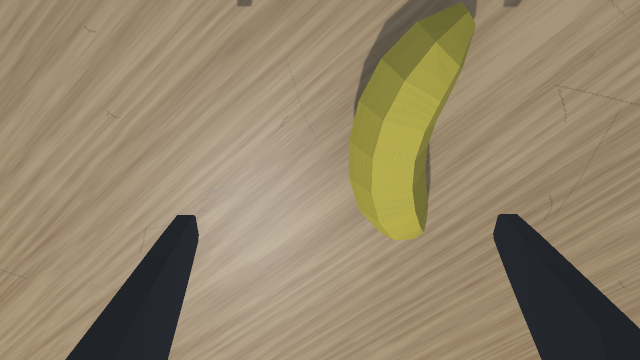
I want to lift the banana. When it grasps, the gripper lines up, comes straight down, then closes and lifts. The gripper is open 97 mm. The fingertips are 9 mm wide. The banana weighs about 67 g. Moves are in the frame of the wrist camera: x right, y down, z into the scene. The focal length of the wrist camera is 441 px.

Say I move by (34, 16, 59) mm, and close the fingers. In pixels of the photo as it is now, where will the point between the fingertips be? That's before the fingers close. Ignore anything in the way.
(413, 246)

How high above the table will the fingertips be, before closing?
33 mm

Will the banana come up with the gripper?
No

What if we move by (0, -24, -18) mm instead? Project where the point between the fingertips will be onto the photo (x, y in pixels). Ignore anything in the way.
(350, 147)

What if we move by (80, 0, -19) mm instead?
(635, 231)

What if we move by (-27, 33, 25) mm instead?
(272, 306)

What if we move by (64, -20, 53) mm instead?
(483, 168)

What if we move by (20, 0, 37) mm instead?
(391, 215)

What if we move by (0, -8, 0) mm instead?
(346, 199)

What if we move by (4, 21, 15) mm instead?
(354, 277)
